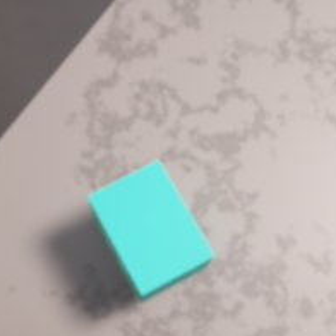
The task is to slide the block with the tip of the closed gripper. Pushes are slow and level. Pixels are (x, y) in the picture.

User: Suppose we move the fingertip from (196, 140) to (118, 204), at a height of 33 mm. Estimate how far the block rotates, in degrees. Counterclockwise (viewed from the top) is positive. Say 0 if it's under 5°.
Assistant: 54
